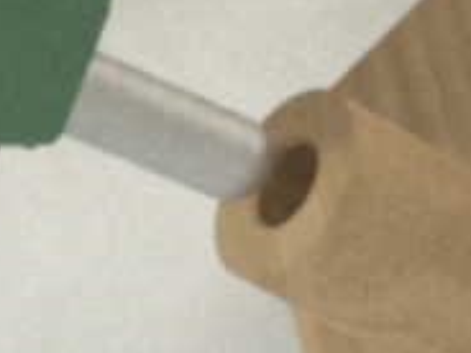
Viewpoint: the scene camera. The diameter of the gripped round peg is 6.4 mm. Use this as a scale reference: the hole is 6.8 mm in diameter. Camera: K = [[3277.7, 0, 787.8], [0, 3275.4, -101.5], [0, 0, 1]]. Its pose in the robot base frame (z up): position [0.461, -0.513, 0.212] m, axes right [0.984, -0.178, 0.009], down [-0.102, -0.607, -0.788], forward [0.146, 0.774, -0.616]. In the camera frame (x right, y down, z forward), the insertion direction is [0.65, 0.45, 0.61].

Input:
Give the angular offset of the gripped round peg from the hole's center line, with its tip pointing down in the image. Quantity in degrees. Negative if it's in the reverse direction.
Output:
-4
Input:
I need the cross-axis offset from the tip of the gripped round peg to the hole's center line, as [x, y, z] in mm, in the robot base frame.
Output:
[0.0, 0.0, 0.0]
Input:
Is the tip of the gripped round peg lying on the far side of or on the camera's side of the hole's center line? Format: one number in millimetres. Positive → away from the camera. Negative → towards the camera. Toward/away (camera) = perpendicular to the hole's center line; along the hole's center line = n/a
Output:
0
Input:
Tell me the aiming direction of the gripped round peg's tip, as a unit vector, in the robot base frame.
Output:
[0.79, -0.03, -0.61]
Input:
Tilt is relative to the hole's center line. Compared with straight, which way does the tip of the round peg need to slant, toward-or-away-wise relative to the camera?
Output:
Away from the camera
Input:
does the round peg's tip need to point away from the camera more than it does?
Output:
yes
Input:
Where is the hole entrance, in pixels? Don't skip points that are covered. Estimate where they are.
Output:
(283, 182)
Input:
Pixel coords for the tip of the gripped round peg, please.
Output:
(267, 173)
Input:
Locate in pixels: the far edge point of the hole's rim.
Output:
(262, 171)
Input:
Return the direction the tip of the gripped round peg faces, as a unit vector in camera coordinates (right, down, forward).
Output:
[0.78, 0.41, 0.47]
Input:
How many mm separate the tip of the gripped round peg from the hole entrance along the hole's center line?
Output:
2 mm
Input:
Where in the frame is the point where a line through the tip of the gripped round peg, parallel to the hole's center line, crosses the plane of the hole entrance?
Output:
(283, 182)
